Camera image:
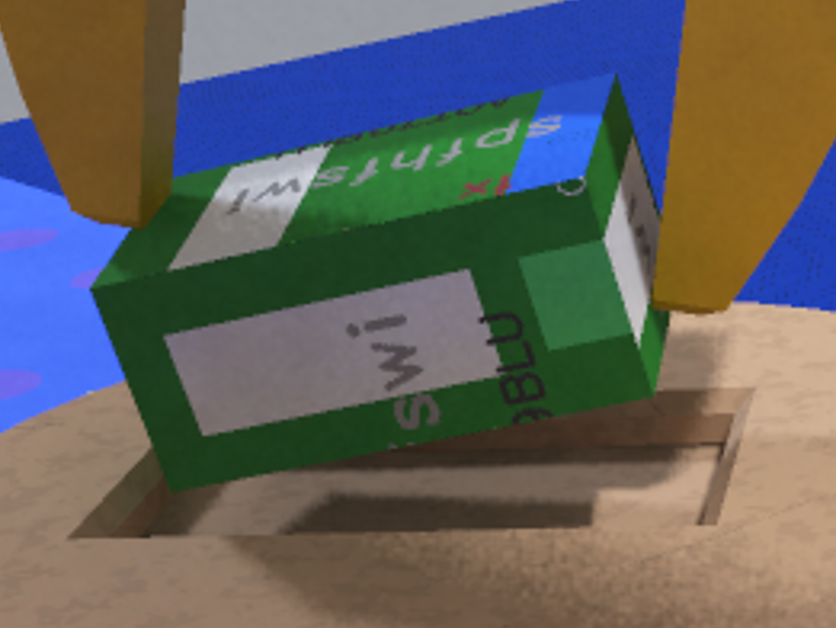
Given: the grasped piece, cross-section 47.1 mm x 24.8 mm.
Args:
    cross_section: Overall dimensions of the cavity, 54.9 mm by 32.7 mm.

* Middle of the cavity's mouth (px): [425, 459]
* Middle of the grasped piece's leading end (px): [429, 382]
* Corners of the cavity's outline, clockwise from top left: [201, 412], [733, 394], [696, 516], [94, 530]
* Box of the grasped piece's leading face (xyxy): [171, 275, 679, 493]
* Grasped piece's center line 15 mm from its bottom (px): [380, 243]
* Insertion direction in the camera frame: [0.11, 0.96, 0.24]
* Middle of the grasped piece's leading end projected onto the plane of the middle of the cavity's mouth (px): [436, 443]

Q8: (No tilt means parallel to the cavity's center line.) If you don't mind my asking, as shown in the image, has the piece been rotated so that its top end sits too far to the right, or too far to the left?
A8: Its top end sits 12° too far to the left.

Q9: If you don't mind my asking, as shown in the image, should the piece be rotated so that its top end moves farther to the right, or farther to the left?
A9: Its top end should move 12° farther to the right.

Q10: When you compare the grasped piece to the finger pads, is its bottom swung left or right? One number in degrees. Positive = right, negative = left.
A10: 21

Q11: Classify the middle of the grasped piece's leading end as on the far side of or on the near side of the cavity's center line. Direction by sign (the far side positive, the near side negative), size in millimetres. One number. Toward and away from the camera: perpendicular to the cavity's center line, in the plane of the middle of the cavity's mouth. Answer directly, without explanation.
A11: 4.2

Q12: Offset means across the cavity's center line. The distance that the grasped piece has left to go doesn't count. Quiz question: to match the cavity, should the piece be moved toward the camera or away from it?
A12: Toward it

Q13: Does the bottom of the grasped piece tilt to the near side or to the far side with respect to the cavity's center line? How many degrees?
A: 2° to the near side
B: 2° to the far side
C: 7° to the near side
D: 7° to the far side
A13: D

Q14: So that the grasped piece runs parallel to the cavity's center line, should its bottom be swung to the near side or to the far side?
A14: Near side

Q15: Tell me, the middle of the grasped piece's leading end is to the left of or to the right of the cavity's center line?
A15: Right

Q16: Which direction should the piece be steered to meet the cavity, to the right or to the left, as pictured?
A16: It should be steered to the left.
